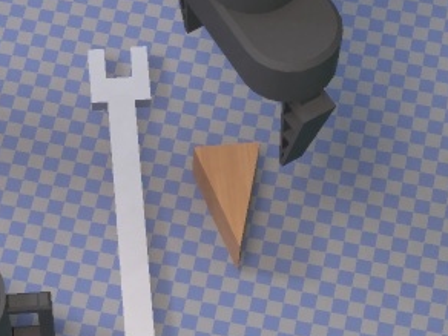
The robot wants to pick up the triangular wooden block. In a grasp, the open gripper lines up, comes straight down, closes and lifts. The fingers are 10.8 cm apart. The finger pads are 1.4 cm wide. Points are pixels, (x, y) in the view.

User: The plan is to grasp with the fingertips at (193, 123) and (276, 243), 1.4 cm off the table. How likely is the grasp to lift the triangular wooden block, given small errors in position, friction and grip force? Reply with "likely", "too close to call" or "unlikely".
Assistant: too close to call
